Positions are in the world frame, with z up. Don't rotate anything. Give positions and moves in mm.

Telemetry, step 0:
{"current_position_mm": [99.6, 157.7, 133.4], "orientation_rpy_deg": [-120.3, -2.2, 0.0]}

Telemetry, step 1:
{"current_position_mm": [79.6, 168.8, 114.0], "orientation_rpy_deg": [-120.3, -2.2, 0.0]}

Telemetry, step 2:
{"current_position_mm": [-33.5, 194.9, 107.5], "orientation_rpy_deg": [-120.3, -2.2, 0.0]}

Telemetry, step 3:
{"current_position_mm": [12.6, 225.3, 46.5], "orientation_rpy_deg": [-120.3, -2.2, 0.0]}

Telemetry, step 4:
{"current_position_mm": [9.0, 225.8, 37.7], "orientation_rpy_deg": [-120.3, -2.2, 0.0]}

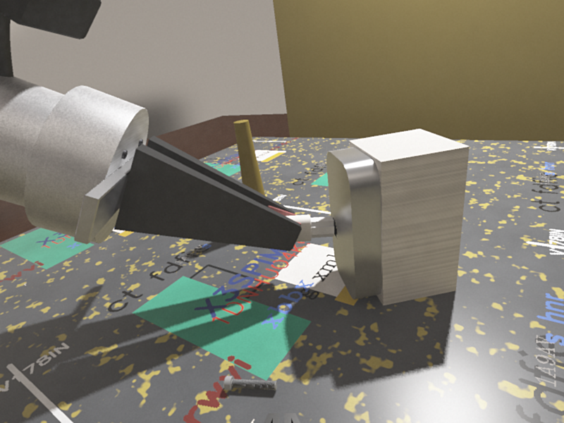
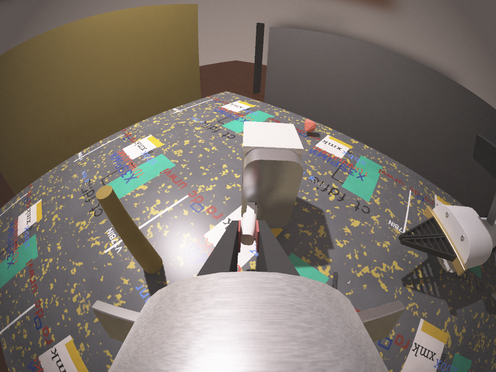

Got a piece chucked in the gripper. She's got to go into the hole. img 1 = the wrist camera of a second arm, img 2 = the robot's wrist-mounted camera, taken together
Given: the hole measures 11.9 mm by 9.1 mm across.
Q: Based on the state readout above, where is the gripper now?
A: [9.0, 225.8, 37.7]
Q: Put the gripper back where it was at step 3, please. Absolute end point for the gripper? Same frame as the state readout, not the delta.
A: [12.6, 225.3, 46.5]
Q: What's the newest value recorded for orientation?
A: [-120.3, -2.2, 0.0]
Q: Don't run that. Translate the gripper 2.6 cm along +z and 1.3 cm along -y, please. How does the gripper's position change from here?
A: [0.0, -13.0, 26.0]
